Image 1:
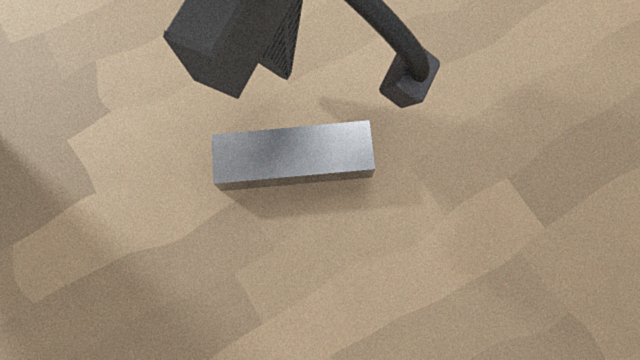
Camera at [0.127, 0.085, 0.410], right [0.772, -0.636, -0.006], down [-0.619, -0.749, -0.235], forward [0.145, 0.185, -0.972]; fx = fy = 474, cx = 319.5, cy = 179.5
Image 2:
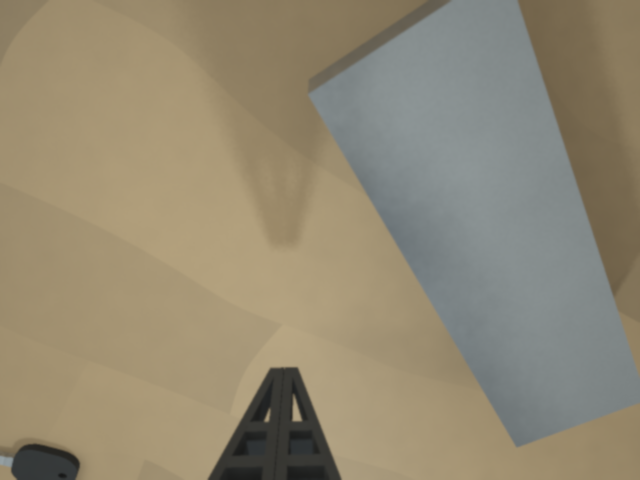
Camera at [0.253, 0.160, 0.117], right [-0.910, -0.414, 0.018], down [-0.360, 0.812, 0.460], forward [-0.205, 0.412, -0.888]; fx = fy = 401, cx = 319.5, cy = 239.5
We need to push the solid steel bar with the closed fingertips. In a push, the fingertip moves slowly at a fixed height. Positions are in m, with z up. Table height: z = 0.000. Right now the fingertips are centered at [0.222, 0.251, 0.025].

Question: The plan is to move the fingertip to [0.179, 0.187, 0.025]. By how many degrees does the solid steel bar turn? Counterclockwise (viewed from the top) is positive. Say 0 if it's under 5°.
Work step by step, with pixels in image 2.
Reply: The push goes from [284, 374] to [522, 261].
In image 2, it goes mostly right.
The center of mass is at [490, 252]. Projected to the push's height, it's at [505, 270].
The push's line passes through the center of mass.
Pushing right, through the center of mass, slides it with almost no turn.
Answer: 0

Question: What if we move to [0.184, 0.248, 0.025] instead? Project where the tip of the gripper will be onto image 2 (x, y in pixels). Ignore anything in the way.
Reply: [394, 401]

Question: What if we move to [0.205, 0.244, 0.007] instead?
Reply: [339, 337]

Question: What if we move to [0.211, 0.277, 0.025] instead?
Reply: [285, 433]
